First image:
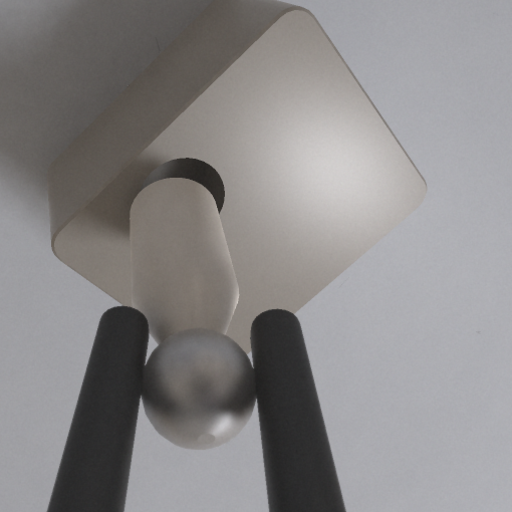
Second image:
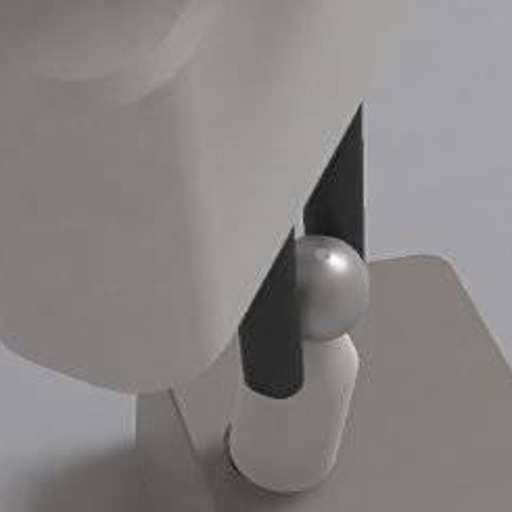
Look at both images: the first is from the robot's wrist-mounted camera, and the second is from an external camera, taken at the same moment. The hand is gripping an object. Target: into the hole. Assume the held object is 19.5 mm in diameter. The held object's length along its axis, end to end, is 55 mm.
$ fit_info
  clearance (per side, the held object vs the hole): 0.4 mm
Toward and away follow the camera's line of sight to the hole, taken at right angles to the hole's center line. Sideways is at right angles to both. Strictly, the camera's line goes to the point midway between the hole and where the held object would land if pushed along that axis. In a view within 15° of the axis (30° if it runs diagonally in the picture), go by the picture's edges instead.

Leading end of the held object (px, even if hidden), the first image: (173, 214)
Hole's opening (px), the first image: (182, 200)
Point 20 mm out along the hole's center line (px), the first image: (207, 243)
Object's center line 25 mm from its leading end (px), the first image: (184, 290)
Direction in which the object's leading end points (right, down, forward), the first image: [-0.11, -0.57, 0.82]
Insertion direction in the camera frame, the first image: [-0.26, -0.46, 0.85]
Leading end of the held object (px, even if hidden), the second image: (282, 448)
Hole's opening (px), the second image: (277, 446)
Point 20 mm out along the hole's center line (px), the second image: (285, 367)
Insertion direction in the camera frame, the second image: [-0.01, 0.73, 0.69]
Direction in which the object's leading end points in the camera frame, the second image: [-0.04, 0.59, 0.81]
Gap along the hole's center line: 2.8 mm
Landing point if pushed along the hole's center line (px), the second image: (281, 458)
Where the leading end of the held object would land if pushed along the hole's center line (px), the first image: (170, 208)
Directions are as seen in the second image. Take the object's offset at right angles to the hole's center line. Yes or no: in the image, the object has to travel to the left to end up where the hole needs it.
Yes
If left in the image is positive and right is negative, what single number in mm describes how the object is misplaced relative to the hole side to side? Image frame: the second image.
-0.9 mm
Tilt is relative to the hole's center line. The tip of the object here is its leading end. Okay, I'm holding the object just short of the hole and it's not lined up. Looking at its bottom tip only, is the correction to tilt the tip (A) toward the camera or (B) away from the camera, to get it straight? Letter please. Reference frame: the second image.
A
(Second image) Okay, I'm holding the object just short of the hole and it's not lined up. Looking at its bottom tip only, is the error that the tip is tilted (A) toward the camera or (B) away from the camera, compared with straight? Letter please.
B
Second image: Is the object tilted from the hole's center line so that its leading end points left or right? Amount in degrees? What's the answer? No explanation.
3 degrees left
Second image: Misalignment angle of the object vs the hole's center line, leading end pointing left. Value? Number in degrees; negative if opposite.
3
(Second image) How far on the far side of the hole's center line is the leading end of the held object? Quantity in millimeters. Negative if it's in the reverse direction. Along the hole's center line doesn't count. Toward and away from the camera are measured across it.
-3.1
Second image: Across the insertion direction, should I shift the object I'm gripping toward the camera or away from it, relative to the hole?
I should shift it away from the camera.
